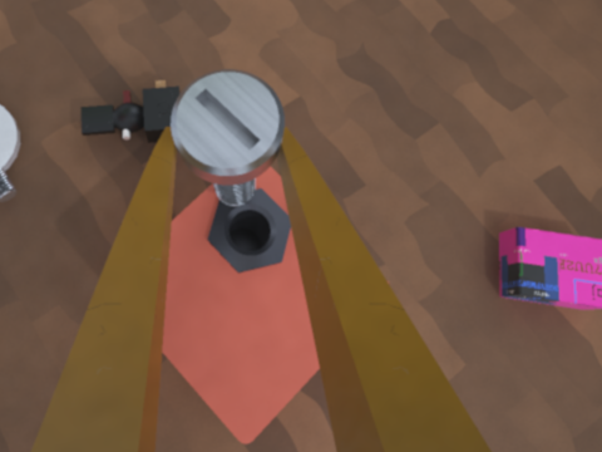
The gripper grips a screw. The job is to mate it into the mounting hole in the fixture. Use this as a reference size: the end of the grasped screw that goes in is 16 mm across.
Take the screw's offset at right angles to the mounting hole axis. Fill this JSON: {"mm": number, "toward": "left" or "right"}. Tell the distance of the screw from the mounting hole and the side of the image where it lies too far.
{"mm": 6.3, "toward": "left"}
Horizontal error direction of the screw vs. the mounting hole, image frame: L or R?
L
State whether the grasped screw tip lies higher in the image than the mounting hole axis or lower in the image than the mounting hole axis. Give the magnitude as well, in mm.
higher, 15.1 mm
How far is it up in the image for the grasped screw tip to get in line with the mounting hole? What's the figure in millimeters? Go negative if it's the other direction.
-15.1
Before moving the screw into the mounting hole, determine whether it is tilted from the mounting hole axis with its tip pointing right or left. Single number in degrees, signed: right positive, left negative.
+5
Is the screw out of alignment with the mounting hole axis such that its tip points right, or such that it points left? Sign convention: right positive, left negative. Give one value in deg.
+5
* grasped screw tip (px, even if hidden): (234, 186)
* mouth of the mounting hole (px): (250, 229)
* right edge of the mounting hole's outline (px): (271, 229)
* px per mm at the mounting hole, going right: 2.5
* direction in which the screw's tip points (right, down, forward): [0.08, 0.31, 0.95]
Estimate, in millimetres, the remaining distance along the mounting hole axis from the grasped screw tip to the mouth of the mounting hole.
Hard to tell when looking along the axis: probably 0 to 21 mm. A look from the side would help.
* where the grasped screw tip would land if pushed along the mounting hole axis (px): (233, 191)
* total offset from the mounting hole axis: 16.4 mm
